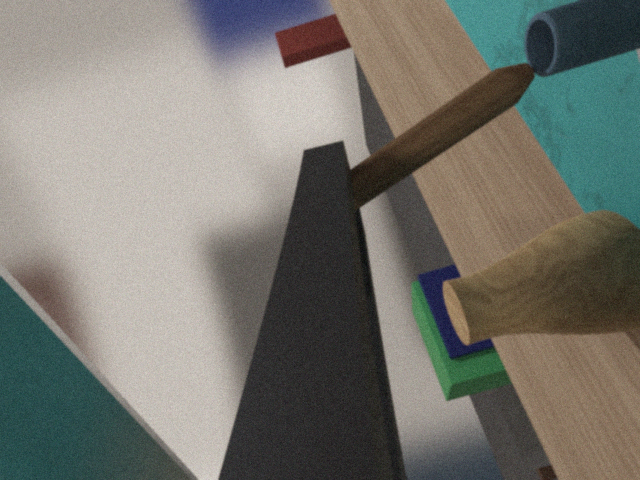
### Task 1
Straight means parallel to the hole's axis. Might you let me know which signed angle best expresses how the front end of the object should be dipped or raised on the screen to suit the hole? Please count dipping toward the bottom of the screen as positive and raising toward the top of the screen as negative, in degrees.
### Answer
+19°

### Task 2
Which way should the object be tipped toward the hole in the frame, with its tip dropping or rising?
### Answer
dropping

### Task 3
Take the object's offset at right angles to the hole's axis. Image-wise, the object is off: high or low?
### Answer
Low

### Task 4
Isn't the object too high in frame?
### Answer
No

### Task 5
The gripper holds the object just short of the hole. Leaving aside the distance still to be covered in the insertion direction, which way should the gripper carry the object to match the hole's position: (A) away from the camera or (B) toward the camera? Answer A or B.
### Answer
B

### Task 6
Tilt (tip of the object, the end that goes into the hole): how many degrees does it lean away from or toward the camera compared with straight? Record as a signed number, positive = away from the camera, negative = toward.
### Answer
-6°
